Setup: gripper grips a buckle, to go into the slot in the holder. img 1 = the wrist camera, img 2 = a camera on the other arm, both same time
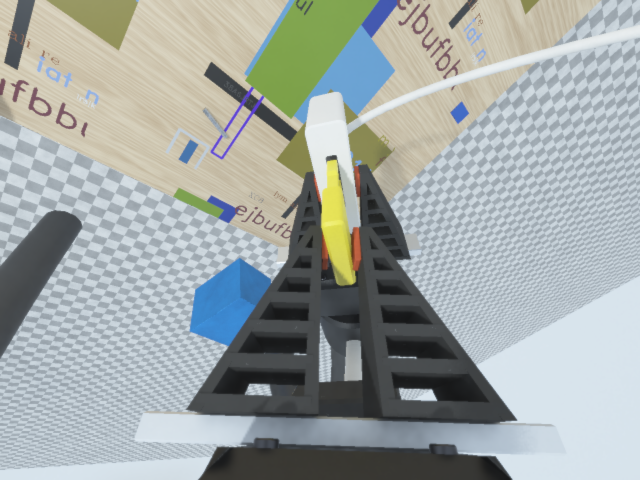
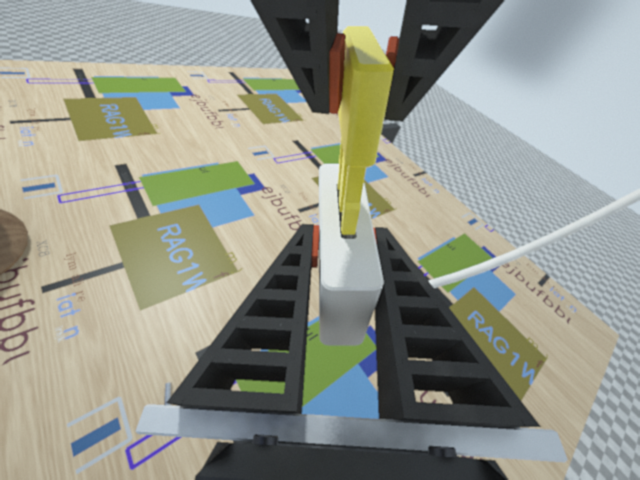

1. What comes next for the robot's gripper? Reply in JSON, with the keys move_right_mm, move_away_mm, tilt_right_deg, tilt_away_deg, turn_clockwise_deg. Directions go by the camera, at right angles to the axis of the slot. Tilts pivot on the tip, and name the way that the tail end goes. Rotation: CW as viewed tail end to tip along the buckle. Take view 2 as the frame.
{"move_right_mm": 0.0, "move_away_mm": 0.3, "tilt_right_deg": 0, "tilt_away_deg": 0, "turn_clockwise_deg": 0}

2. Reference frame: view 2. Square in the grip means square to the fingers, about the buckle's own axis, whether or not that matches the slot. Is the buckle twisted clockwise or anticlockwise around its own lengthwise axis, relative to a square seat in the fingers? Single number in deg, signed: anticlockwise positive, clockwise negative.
13
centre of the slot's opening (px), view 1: (336, 183)
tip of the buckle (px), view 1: (336, 185)
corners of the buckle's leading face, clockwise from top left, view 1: (326, 161), (336, 159), (344, 206), (336, 207)
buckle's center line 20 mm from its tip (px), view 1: (337, 209)
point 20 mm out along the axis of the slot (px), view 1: (337, 208)
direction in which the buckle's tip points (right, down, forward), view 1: [0.02, -0.69, 0.72]
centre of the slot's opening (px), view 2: (345, 208)
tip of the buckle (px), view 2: (345, 207)
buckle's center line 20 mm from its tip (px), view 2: (351, 157)
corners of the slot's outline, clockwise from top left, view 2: (336, 183), (349, 183), (357, 238), (340, 238)
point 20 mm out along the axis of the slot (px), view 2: (351, 158)
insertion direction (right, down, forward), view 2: [-0.01, 0.66, 0.75]
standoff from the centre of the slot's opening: 0.6 mm
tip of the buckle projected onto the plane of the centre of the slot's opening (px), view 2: (345, 208)
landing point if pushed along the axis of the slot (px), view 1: (336, 184)
